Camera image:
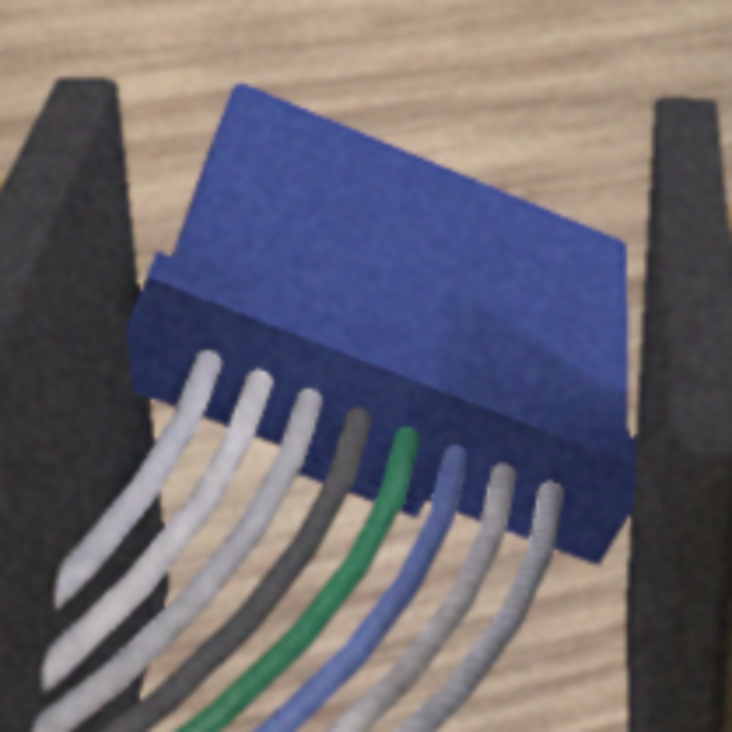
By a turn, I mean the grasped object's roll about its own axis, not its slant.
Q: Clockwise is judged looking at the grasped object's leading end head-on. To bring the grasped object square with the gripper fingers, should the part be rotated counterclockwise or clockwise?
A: clockwise
